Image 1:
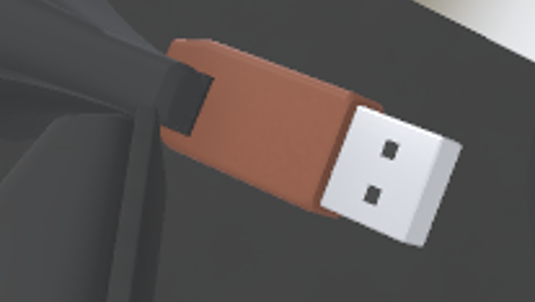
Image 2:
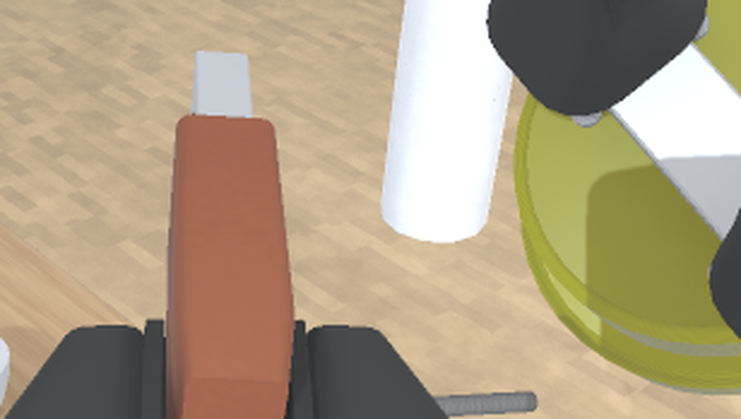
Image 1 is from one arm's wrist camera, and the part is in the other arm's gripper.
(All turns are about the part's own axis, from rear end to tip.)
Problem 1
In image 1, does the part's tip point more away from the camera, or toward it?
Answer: Toward

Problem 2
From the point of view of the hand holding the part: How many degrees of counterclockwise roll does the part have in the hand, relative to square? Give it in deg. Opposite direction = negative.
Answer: -4.2

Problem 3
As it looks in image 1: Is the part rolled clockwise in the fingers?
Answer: No

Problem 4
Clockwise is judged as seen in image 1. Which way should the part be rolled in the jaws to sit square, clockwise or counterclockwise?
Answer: Clockwise

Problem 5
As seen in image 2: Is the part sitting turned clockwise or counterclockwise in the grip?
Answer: Clockwise
